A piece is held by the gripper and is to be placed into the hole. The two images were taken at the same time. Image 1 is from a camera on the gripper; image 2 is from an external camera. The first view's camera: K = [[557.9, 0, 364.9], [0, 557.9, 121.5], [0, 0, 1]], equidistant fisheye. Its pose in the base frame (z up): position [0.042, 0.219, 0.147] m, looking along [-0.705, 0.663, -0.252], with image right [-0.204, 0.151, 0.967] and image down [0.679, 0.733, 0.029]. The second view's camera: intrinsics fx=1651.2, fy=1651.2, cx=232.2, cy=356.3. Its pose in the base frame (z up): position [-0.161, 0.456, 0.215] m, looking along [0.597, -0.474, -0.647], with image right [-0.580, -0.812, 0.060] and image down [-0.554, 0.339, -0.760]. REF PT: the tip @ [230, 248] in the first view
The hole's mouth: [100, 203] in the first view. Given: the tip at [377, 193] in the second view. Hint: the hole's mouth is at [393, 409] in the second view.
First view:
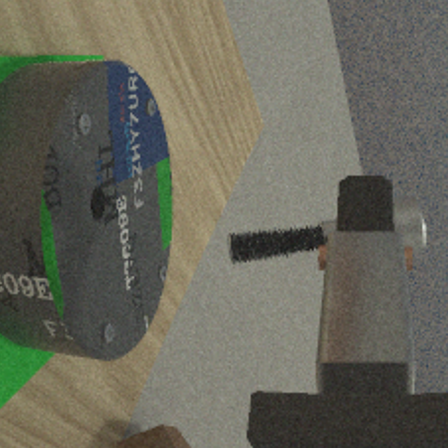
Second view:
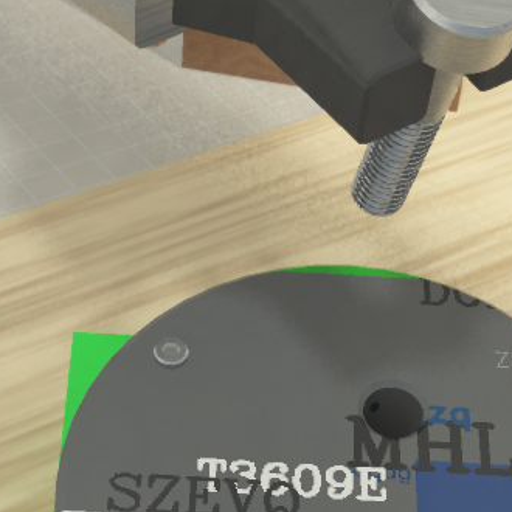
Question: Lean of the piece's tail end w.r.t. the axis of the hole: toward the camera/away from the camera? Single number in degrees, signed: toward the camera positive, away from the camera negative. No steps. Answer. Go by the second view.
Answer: 7
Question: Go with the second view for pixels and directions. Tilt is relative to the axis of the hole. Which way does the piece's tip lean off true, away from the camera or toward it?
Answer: Away
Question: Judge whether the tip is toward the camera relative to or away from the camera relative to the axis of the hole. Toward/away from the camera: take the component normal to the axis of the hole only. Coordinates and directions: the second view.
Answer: away
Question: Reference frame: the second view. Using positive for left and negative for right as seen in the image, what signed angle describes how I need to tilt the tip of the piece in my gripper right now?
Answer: -8°
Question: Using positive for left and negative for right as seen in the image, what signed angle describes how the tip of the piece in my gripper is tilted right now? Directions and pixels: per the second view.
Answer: 8°
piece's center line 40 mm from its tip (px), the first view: [393, 226]
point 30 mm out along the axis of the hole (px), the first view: [203, 208]
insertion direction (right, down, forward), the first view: [-1.00, 0.00, 0.00]
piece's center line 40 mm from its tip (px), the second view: [456, 15]
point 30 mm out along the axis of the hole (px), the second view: [422, 293]
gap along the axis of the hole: 3.94 cm
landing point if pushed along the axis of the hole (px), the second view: [346, 355]
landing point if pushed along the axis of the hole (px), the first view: [87, 240]
